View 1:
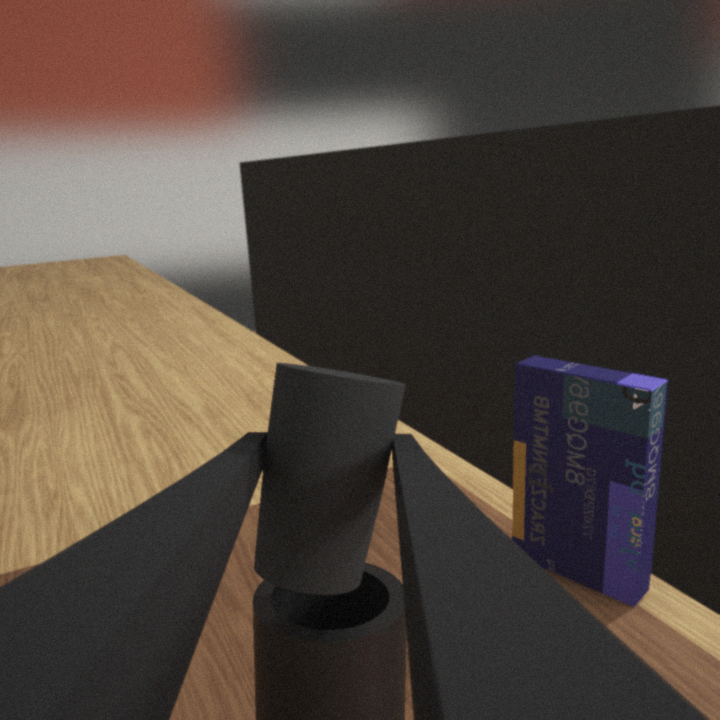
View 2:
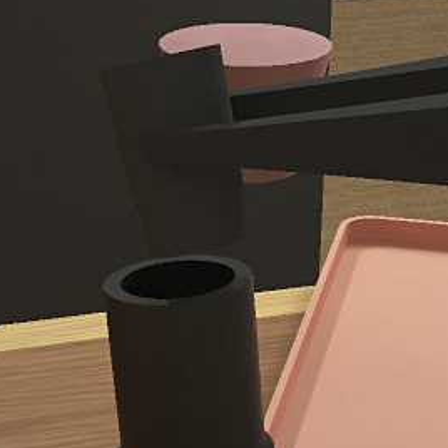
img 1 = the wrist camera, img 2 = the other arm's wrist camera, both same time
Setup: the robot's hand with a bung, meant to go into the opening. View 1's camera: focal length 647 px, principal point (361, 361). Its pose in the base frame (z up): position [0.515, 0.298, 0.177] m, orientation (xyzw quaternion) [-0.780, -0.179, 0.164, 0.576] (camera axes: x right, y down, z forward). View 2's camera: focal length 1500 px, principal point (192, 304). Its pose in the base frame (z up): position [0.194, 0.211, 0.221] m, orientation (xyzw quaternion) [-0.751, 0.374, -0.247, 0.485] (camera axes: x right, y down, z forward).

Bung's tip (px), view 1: (307, 572)
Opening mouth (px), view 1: (330, 595)
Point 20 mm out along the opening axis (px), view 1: (330, 511)
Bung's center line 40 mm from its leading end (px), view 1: (338, 386)
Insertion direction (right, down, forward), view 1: [-0.01, 0.98, 0.18]
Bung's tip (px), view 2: (200, 246)
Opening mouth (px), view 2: (177, 278)
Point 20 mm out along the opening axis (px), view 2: (169, 195)
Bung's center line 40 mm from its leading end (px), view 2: (161, 69)
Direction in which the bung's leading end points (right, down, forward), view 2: [0.22, 0.96, 0.15]
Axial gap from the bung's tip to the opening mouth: 9 mm
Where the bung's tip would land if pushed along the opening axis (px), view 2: (204, 284)
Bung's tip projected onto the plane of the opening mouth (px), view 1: (307, 612)
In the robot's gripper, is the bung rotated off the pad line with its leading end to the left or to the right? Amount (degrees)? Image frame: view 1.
Left, 9 degrees
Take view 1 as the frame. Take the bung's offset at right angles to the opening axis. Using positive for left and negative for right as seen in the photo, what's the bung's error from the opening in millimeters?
+5 mm
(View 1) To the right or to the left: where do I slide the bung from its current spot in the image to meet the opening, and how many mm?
To the right, 5 mm
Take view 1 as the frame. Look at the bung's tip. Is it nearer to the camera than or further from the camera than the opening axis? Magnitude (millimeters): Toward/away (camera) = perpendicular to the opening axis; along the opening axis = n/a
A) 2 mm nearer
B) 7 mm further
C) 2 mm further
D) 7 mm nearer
D
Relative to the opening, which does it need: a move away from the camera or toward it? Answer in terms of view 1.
away
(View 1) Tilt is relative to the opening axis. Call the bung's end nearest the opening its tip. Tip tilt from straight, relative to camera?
9° toward the camera.
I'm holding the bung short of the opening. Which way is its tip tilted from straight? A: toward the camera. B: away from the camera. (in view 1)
A
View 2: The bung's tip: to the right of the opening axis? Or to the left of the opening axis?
Right
